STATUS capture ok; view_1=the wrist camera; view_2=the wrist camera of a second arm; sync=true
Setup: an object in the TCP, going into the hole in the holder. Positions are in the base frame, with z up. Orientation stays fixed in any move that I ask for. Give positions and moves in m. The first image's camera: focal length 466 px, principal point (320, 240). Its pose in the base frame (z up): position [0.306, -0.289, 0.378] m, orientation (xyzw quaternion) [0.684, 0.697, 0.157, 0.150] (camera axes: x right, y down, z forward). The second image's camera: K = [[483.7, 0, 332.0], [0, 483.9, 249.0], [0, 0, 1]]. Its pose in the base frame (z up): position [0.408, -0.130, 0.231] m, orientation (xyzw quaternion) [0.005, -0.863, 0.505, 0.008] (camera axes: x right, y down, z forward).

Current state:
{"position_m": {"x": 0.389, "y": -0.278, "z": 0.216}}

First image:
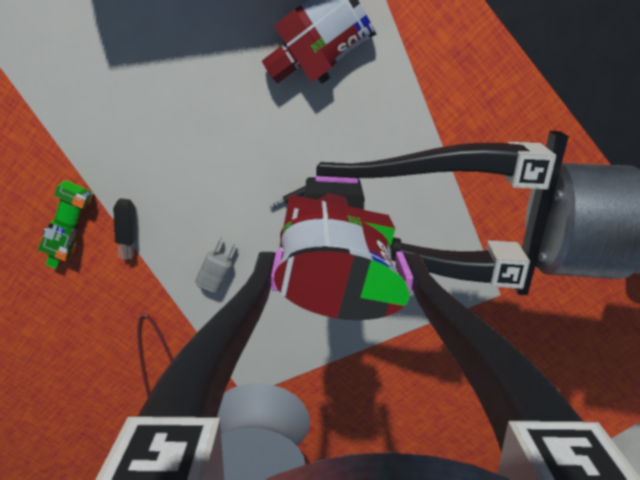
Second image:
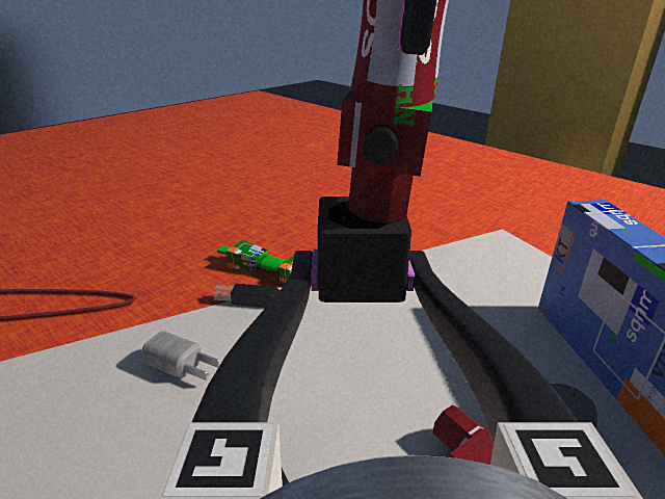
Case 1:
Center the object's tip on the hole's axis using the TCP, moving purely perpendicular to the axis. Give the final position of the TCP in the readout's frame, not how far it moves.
{"x": 0.394, "y": -0.277, "z": 0.216}
